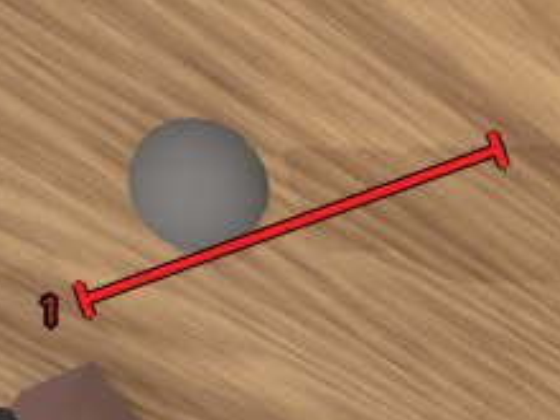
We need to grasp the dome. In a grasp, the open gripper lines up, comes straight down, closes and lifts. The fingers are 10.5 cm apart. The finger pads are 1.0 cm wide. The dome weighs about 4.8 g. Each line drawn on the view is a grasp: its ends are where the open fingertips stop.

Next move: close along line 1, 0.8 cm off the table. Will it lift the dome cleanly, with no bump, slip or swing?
No.
